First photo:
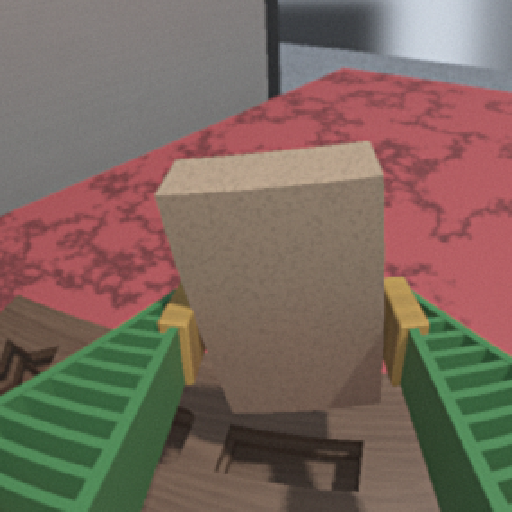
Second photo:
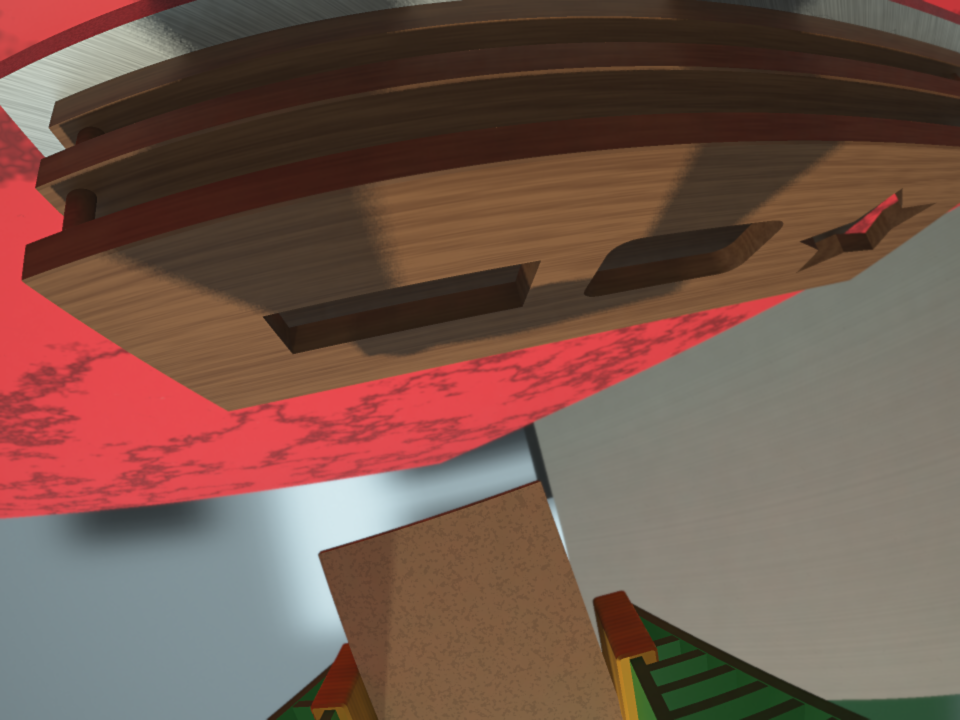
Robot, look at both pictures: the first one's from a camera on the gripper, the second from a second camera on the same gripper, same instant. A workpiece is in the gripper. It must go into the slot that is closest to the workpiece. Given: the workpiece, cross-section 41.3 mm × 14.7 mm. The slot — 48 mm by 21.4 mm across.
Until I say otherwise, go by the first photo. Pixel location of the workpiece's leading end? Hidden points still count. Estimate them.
(305, 391)

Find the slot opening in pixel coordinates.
(290, 459)

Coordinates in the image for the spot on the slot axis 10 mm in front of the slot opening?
(290, 449)

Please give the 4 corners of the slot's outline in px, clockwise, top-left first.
(230, 424), (363, 440), (358, 491), (213, 471)

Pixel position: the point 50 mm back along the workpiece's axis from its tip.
(284, 272)

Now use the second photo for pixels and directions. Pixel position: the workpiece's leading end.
(431, 516)

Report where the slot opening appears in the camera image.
(405, 310)

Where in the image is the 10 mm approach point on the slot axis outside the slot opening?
(416, 361)

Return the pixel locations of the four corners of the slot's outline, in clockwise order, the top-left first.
(262, 316), (541, 260), (522, 306), (292, 354)

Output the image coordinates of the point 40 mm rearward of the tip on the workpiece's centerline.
(502, 710)

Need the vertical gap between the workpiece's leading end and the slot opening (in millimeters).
37.0 mm

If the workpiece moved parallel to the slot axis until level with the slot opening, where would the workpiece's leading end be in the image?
(390, 329)

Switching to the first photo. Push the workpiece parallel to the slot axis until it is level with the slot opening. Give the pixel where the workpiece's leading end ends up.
(304, 440)

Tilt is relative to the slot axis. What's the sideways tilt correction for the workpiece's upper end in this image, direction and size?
Right, 6°

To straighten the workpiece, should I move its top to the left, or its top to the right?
Top to the right

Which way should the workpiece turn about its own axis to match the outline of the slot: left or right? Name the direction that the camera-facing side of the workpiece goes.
Left

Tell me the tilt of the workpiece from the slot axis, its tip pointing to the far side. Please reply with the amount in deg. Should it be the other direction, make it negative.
-1

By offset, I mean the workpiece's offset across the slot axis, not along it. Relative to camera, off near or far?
Far

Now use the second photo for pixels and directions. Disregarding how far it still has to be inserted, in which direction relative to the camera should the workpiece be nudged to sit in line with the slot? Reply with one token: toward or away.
toward

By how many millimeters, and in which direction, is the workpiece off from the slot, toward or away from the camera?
8.6 mm away from the camera

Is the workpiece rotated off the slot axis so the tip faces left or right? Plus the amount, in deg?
Left, 6°

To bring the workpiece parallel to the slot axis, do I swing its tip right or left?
Right
